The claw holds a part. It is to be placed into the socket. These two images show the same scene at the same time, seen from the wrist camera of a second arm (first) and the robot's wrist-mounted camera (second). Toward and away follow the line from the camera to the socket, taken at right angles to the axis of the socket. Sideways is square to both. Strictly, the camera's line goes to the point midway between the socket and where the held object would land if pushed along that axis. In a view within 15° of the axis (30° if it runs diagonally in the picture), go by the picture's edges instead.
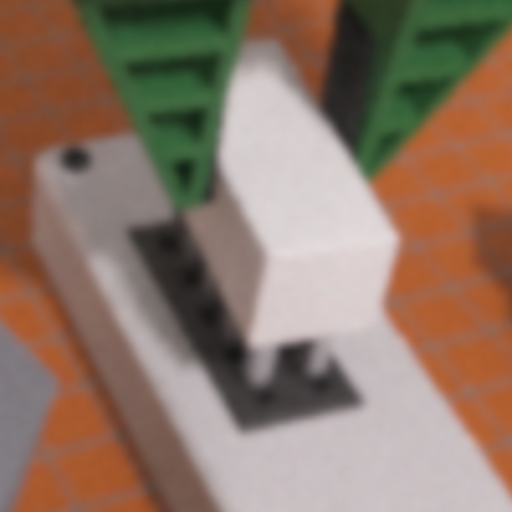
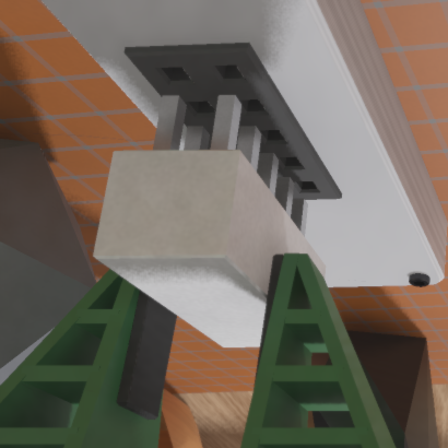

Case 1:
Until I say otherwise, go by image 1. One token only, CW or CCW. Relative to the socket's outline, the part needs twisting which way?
CCW
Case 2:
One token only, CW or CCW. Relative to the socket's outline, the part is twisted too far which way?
CW
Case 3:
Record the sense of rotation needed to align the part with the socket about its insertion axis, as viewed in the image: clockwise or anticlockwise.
anticlockwise
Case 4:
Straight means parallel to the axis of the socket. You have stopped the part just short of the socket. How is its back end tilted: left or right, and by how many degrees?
Right, 2°
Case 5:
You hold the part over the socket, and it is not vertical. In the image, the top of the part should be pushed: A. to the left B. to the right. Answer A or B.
A
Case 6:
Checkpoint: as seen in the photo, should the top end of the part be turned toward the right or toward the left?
left
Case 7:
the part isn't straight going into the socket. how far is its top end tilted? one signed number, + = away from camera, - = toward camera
-2°
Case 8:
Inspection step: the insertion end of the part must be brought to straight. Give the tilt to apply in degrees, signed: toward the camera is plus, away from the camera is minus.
2°
